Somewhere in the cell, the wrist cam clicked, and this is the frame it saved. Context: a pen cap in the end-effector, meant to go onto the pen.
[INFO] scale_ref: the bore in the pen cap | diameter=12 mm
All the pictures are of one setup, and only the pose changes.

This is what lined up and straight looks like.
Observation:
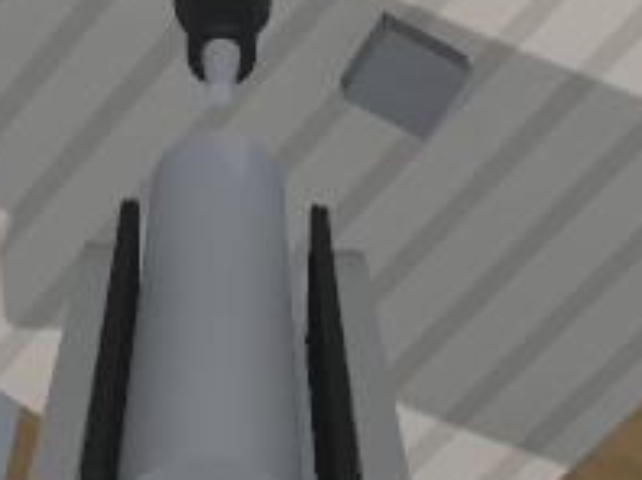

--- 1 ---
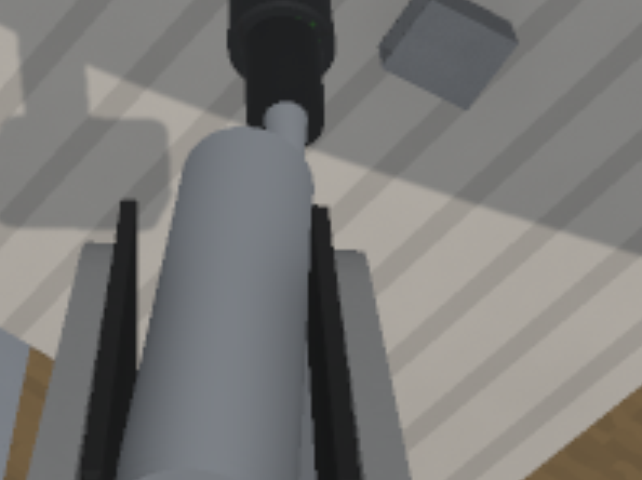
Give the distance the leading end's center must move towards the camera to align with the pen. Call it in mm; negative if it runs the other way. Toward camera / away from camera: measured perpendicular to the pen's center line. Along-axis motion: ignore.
-1.4
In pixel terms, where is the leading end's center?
x=247, y=182
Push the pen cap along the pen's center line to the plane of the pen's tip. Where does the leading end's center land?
x=247, y=166
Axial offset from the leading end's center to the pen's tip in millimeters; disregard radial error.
2.8 mm

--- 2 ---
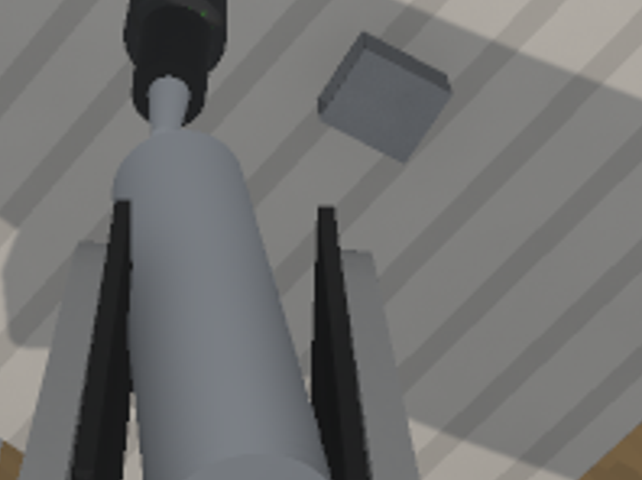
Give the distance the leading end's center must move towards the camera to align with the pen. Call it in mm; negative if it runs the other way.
-0.3
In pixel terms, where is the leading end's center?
x=177, y=187
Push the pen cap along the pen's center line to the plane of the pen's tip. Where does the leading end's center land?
x=181, y=138
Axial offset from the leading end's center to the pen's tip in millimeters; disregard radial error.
10.1 mm

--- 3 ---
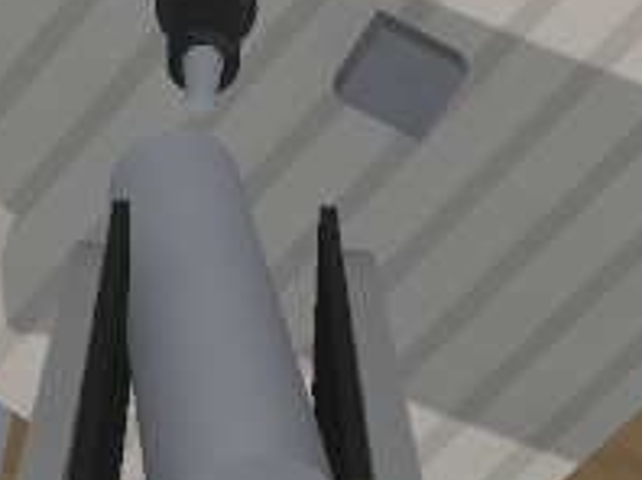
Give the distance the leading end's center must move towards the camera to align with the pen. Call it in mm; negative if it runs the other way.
2.9
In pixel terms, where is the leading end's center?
x=174, y=186
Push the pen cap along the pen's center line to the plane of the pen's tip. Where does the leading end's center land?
x=179, y=123
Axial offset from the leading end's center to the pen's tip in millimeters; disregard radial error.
13.0 mm

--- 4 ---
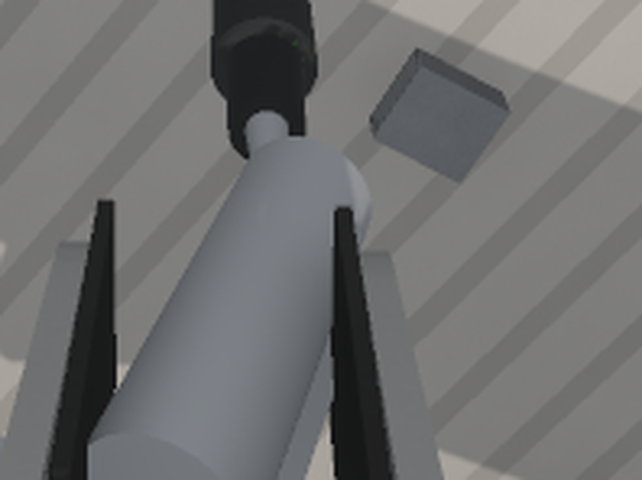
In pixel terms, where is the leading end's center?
x=306, y=195
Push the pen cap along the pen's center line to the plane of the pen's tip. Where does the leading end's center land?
x=304, y=177
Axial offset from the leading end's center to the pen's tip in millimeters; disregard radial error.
3.4 mm

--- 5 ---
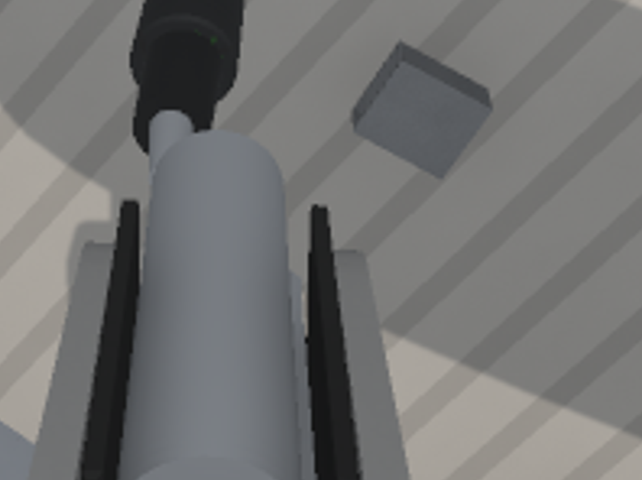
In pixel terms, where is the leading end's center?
x=217, y=187
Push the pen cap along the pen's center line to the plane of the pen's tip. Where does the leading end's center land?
x=218, y=184
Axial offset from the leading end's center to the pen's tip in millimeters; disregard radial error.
0.6 mm

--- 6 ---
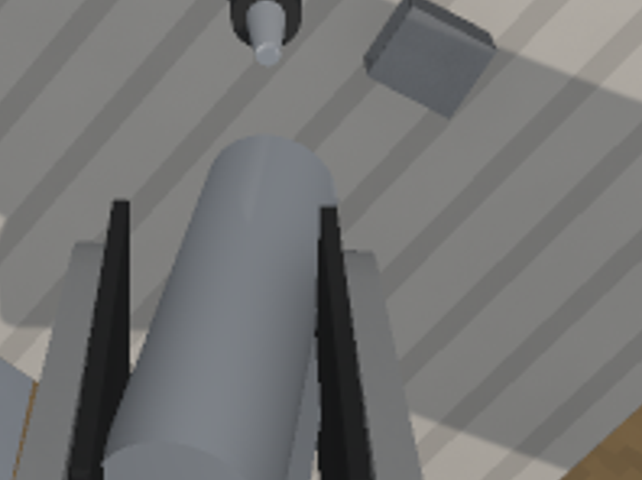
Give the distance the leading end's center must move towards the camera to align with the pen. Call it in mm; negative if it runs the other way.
6.1
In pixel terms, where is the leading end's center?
x=272, y=193
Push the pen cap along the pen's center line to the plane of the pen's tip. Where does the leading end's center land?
x=267, y=95
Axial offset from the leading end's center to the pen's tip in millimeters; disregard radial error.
21.2 mm
